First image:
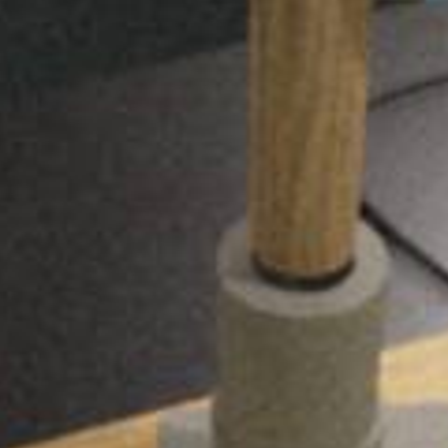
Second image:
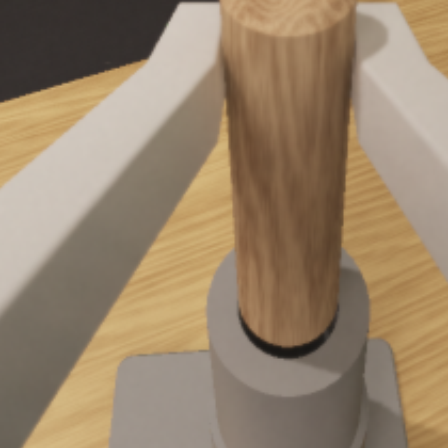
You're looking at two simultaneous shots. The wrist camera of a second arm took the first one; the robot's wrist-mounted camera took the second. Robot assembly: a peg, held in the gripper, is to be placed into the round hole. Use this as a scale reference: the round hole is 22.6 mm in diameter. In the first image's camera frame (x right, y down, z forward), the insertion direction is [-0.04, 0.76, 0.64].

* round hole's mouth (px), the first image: [303, 258]
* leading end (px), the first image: [303, 248]
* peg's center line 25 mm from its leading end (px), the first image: [306, 151]
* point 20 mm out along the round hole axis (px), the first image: [305, 182]
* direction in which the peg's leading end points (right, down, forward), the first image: [-0.04, 0.76, 0.64]
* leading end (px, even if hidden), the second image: [288, 297]
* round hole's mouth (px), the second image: [288, 303]
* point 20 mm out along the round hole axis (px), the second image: [288, 253]
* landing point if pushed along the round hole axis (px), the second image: [288, 303]
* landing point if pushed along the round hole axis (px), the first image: [303, 258]

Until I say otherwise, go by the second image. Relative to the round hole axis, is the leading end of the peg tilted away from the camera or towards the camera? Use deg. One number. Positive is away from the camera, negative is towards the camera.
0
